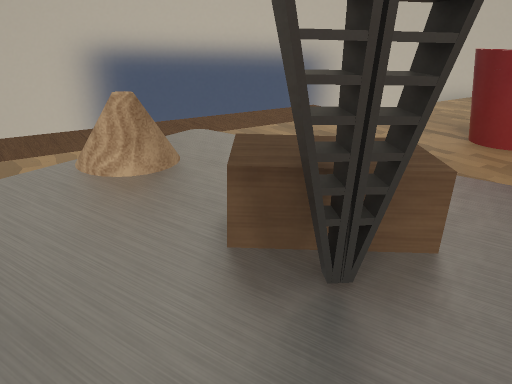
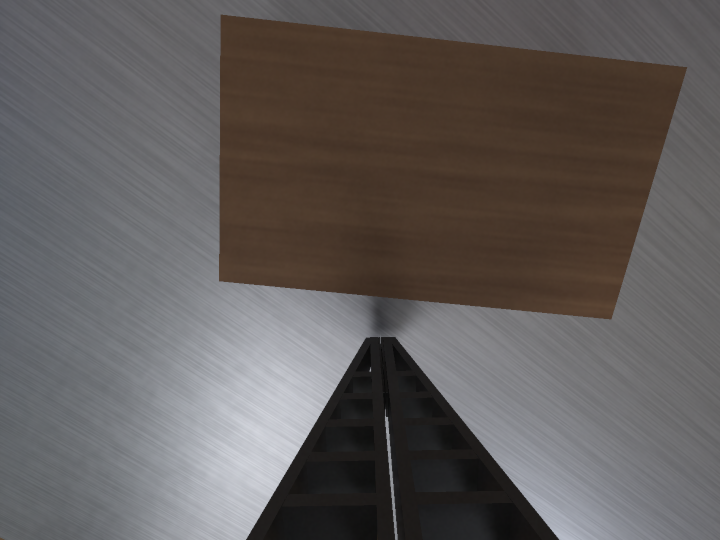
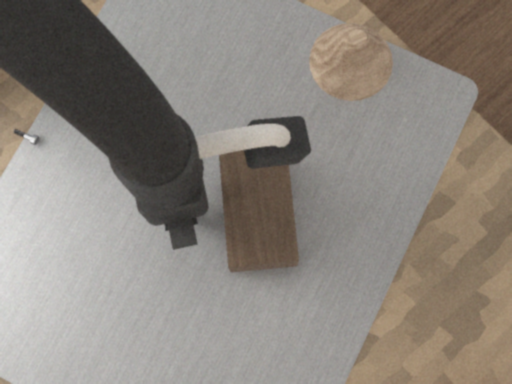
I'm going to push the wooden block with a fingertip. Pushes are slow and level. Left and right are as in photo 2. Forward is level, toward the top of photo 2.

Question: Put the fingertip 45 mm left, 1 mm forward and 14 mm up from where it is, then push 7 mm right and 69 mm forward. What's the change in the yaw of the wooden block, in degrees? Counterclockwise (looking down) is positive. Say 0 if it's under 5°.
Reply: -30
